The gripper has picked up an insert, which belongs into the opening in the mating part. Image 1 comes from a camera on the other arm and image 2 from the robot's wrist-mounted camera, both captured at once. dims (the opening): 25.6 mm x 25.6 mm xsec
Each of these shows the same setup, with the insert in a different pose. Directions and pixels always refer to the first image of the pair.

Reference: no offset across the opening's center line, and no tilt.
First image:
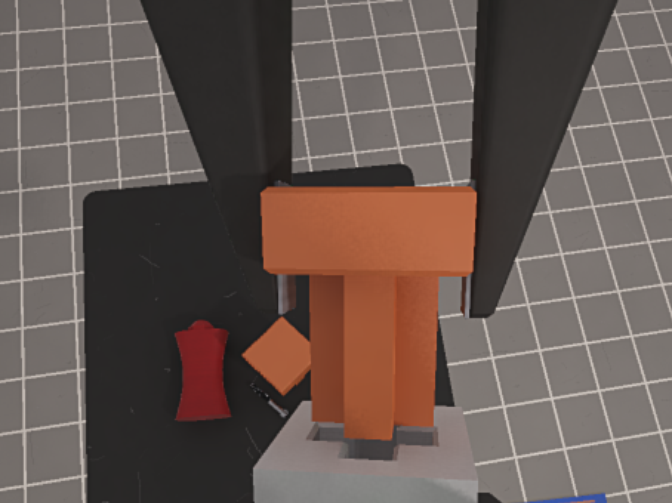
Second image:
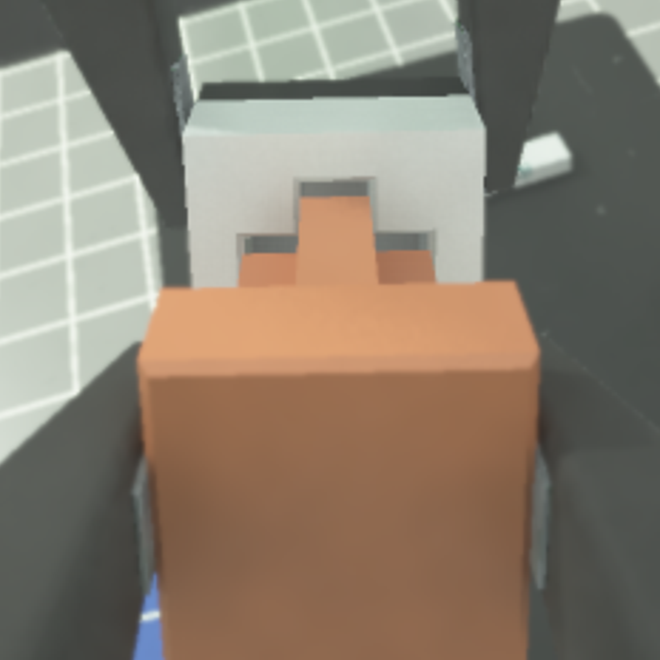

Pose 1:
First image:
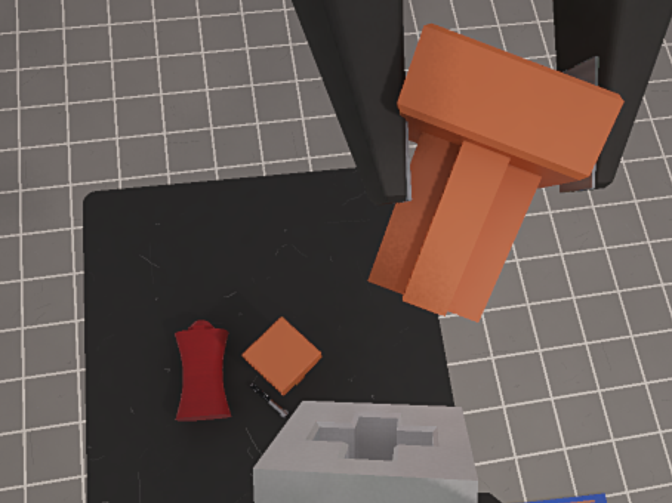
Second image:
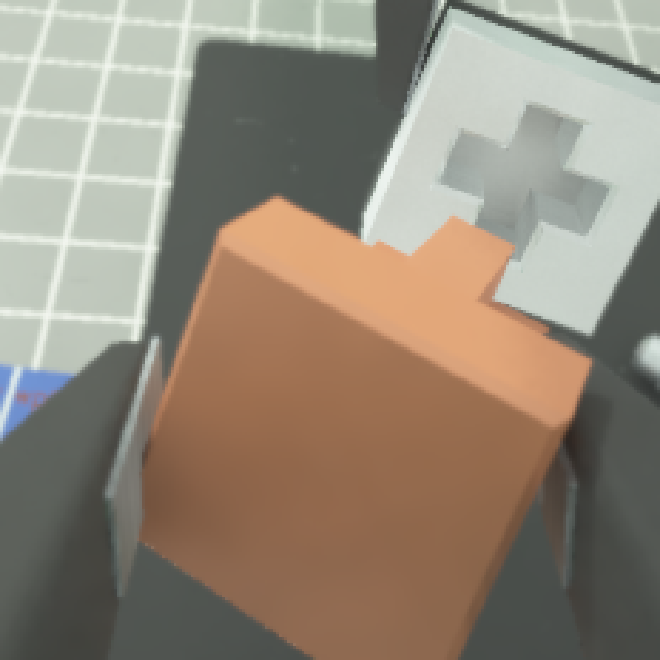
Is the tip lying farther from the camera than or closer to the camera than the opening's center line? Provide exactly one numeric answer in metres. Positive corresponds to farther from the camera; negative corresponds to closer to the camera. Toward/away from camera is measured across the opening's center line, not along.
0.010
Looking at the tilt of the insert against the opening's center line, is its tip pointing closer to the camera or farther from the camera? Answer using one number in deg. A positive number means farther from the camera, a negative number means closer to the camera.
3
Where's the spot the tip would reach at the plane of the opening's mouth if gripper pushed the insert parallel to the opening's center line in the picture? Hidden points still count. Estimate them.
[419, 419]
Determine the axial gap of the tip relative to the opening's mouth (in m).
0.028 m

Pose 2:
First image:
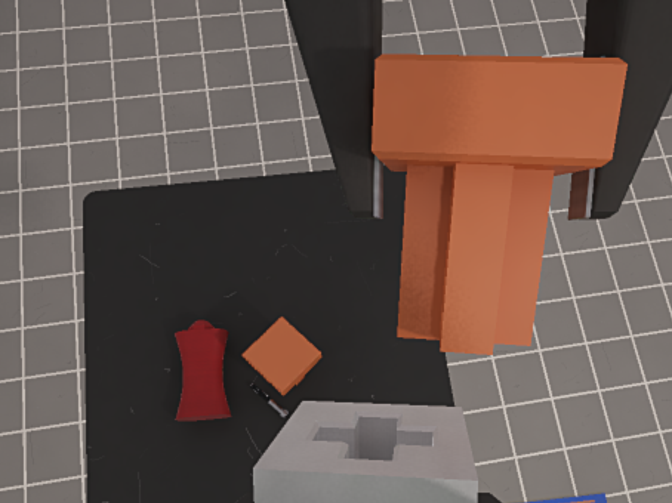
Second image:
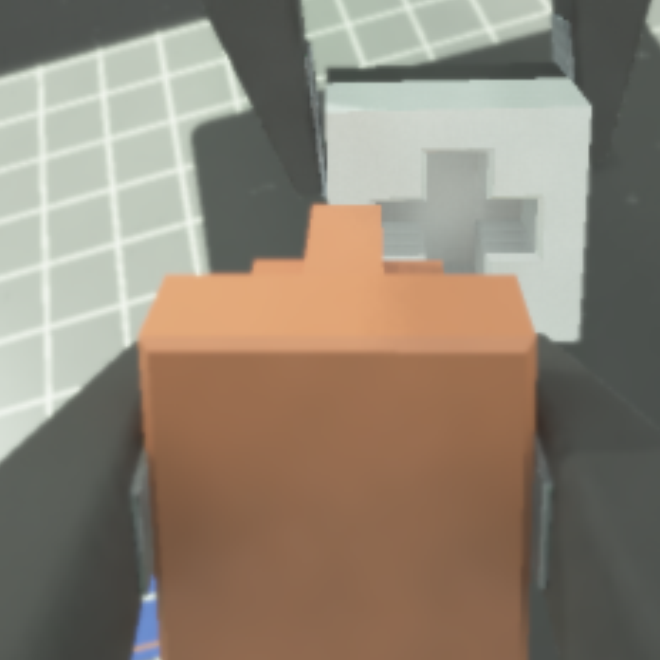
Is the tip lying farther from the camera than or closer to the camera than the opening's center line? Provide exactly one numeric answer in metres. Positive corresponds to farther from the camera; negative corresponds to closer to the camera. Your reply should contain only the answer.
-0.002
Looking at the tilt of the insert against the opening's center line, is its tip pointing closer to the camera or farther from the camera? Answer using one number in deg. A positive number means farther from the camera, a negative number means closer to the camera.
4
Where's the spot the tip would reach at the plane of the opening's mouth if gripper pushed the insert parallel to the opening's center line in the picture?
[456, 440]
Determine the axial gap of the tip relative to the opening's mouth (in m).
0.022 m

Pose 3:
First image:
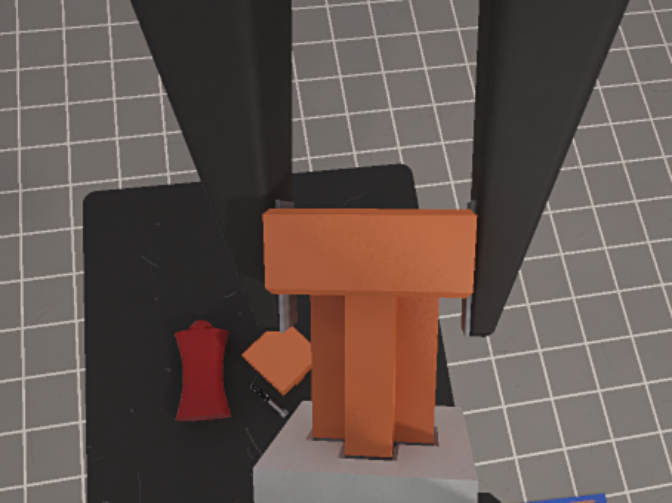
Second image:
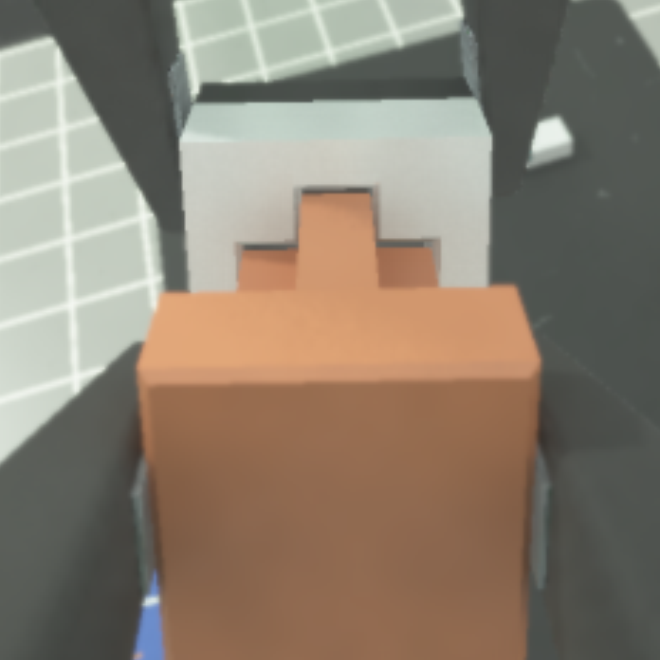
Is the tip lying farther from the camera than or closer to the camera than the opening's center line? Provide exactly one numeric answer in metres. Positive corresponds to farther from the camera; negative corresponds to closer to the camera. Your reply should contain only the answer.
0.000
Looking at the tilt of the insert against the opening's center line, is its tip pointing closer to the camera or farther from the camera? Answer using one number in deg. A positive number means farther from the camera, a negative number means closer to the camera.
0
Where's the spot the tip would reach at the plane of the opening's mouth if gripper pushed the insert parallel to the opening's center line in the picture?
[374, 433]
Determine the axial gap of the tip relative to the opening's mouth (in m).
0.000 m
